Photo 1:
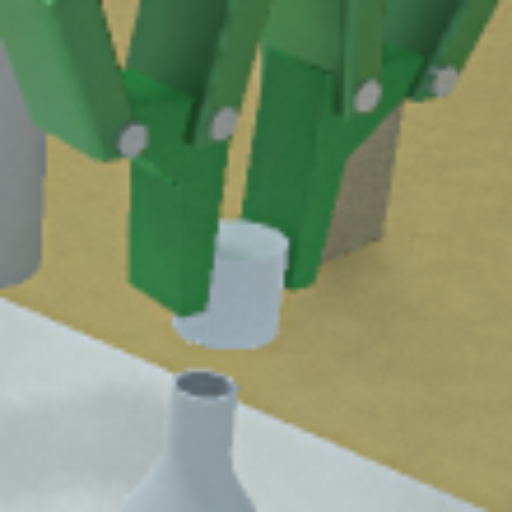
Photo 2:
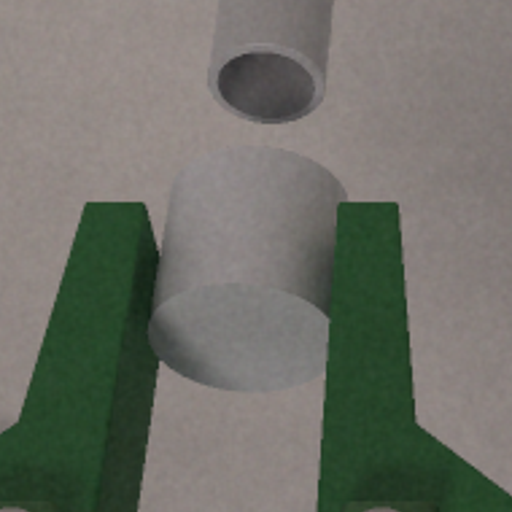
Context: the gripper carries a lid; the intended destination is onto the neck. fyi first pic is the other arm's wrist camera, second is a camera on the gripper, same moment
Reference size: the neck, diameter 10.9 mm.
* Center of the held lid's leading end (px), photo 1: (224, 328)
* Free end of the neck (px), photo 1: (204, 384)
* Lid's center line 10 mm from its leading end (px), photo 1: (231, 269)
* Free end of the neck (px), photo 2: (266, 85)
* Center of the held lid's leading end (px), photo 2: (260, 201)
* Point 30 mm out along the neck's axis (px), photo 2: (232, 359)
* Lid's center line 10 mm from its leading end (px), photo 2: (249, 292)
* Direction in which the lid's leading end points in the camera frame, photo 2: [0.00, -0.75, 0.66]
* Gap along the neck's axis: 11 mm
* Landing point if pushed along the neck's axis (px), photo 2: (271, 108)
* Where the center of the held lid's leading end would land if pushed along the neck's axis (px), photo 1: (217, 392)

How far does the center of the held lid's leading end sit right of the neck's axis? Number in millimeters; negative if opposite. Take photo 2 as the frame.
1

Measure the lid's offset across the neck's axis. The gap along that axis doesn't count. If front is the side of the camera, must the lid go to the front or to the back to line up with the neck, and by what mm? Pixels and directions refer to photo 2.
To the front, 3 mm.

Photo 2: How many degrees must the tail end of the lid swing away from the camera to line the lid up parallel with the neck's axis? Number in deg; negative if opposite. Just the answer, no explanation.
0

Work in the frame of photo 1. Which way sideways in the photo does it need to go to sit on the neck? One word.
left
